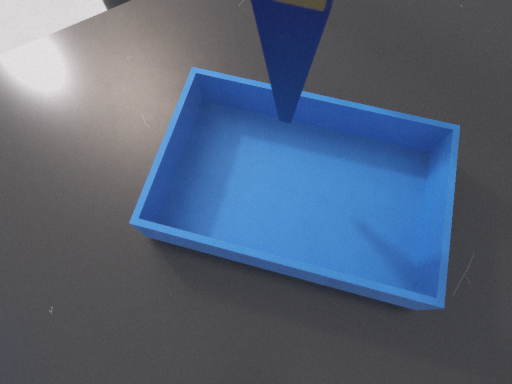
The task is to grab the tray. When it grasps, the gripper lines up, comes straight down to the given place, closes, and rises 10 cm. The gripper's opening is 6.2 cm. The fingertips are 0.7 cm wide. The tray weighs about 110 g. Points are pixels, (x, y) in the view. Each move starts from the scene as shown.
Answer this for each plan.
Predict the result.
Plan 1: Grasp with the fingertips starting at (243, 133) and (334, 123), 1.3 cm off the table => A finger hits the tray on the way in.
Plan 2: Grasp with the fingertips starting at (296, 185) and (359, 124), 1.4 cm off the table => A finger hits the tray on the way in.
